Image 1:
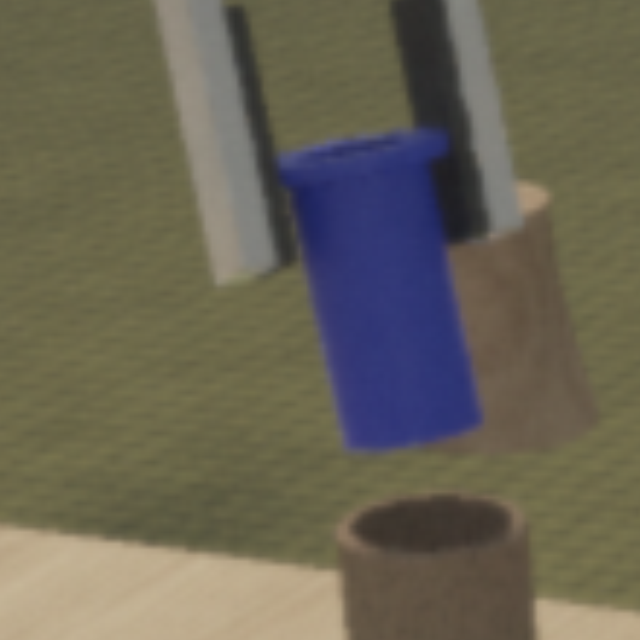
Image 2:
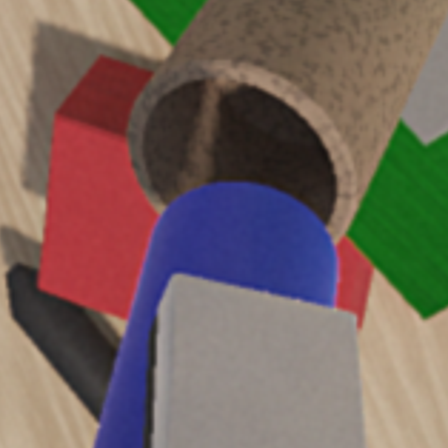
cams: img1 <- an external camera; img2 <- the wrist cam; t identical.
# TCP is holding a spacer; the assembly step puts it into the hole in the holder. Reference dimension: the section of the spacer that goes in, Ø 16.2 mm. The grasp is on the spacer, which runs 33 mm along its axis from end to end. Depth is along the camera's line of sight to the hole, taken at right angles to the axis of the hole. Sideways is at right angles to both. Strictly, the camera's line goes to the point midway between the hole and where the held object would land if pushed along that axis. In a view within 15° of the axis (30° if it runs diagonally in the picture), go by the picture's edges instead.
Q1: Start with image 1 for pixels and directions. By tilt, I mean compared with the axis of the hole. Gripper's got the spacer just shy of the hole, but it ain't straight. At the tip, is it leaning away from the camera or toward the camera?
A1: Toward
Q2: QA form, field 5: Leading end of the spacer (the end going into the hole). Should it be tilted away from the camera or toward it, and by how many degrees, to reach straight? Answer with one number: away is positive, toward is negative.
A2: 10.2°
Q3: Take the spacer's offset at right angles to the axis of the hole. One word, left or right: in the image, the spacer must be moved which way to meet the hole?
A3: right
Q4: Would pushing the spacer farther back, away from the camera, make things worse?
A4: Yes
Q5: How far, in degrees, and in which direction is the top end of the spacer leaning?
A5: 7.3° to the left
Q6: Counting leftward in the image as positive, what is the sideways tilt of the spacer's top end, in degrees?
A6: 7.3°
